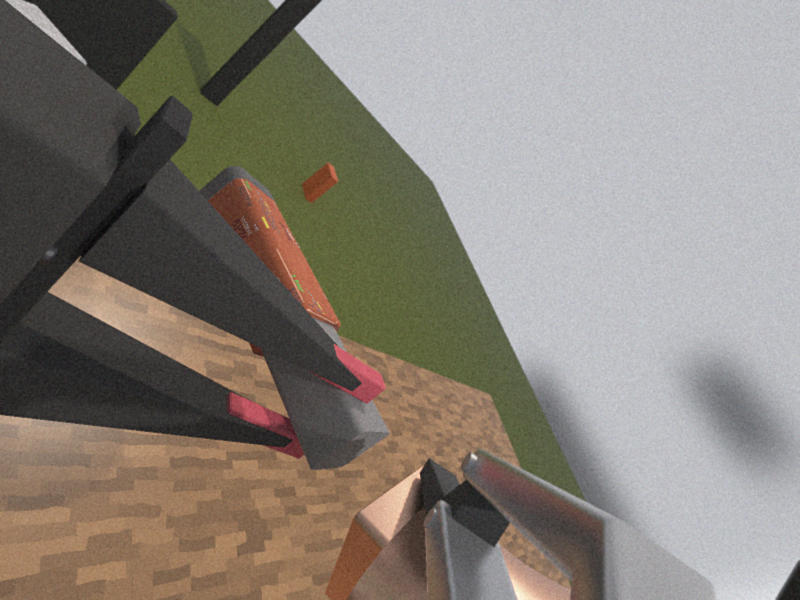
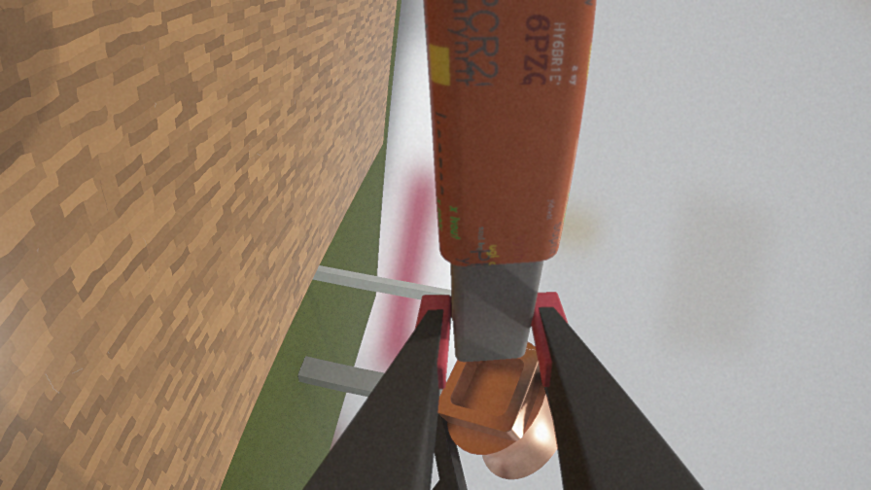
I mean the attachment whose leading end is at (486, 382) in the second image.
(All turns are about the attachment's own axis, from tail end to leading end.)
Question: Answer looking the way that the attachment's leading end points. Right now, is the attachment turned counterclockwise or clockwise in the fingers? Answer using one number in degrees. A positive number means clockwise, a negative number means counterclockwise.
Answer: -28.6
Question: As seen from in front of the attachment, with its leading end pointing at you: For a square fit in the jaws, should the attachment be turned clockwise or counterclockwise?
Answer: counterclockwise
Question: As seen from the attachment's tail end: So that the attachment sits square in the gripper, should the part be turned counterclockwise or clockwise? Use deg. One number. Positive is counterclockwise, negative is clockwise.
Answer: -28.6
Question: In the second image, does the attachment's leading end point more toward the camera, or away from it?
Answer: toward
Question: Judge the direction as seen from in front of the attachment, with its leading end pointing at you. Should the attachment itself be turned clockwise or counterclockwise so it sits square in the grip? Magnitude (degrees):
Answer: 28.6° counterclockwise
